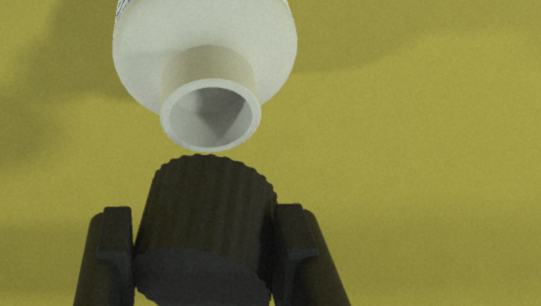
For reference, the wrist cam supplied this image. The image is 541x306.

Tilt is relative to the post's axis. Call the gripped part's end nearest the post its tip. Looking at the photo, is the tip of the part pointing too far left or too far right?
It's pointing too far right.
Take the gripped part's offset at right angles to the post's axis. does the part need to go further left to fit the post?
no
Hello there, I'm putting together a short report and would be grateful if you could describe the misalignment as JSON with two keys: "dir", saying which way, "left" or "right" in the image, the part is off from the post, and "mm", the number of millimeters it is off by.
{"dir": "left", "mm": 1.1}
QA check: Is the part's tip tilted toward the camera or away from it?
The tip is tilted 2° toward the camera.
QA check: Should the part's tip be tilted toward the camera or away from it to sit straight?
The tip should be tilted 2° away from the camera.
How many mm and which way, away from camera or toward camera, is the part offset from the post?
14.1 mm away from the camera.
